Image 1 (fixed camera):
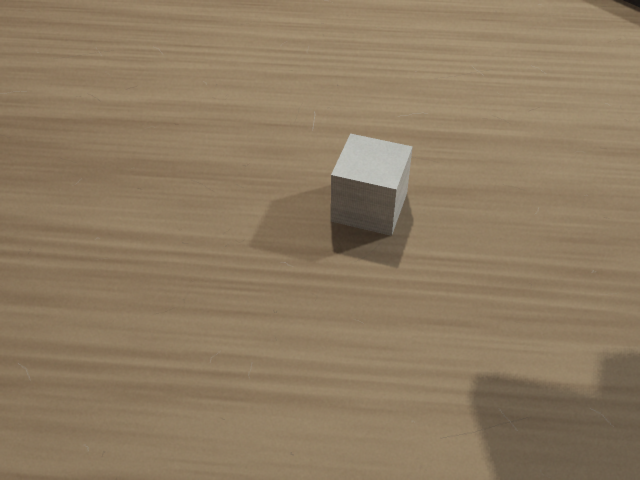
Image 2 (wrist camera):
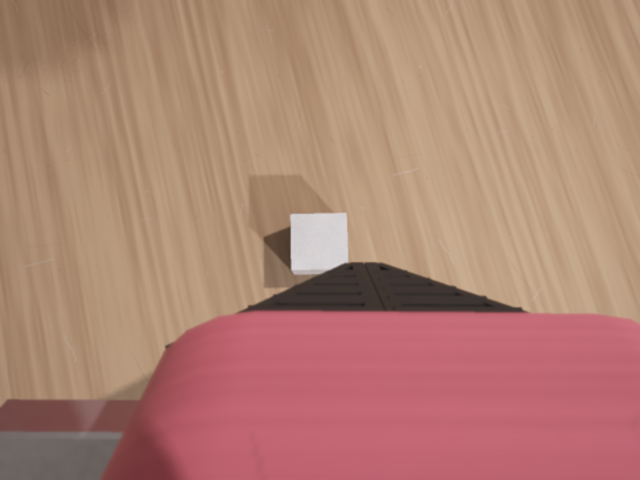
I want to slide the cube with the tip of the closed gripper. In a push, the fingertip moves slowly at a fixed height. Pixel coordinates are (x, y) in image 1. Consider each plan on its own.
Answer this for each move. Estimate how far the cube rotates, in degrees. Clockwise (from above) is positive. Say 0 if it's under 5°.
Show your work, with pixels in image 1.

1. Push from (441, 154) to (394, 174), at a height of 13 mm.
Center of mass: (371, 184)
The line of the push goes through the center of mass.
That leaves almost no lever to turn it.
Answer: 0

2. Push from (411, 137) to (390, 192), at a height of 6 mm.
Center of mass: (371, 184)
Looking along the push, its line passes 7 mm left of the center of mass.
Pushing on the left turns it clockwise.
Answer: 53

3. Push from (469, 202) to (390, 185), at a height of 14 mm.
Center of mass: (371, 184)
Looking along the push, its line passes 1 mm right of the center of mass.
That leaves almost no lever to turn it.
Answer: 0

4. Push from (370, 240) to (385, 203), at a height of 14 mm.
Center of mass: (371, 184)
Looking along the push, its line passes 9 mm right of the center of mass.
Pushing on the right turns it counterclockwise.
Answer: -31
